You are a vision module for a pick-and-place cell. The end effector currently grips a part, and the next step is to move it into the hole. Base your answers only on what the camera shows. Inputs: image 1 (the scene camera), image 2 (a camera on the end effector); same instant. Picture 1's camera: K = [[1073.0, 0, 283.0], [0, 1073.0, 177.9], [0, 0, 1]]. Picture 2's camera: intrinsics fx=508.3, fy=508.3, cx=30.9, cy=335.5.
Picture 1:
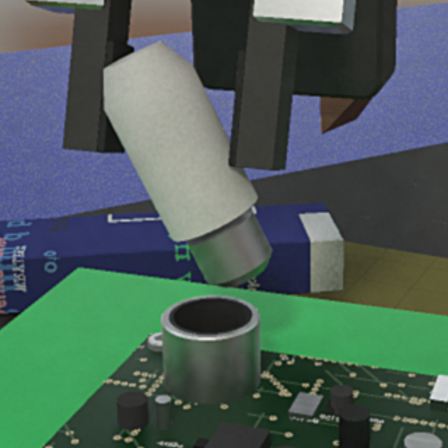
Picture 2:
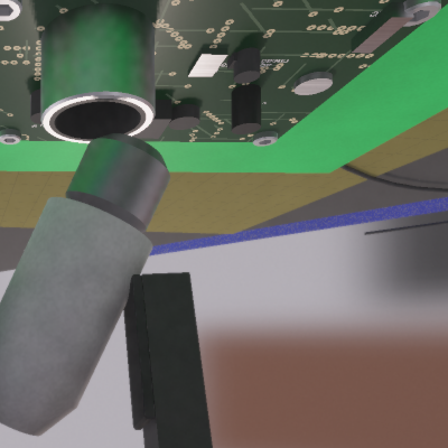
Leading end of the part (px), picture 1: (244, 274)
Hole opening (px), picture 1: (210, 315)
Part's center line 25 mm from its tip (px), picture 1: (191, 170)
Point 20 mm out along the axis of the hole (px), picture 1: (207, 226)
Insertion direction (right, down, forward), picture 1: [0.01, 0.95, 0.32]
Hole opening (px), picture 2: (97, 121)
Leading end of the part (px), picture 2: (134, 150)
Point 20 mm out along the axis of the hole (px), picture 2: (97, 230)
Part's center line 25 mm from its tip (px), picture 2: (72, 282)
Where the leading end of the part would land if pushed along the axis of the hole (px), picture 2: (134, 106)
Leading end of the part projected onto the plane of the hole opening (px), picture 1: (244, 307)
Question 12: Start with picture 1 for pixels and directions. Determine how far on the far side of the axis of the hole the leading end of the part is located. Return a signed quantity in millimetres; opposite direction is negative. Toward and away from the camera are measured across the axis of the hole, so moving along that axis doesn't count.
3.5
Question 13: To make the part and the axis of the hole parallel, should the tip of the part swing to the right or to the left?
Left
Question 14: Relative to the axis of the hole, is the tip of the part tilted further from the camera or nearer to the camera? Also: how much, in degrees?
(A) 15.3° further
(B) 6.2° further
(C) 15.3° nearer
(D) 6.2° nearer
D
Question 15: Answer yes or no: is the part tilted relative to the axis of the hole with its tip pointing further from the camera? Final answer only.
No
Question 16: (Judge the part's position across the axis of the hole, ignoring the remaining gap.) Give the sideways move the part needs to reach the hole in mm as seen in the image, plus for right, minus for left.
-7.3 mm
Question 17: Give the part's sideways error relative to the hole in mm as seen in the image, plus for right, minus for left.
+7.3 mm
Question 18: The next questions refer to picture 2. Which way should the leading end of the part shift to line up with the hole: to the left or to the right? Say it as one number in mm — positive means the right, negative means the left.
-6.5
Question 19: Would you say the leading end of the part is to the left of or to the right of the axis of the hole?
Right
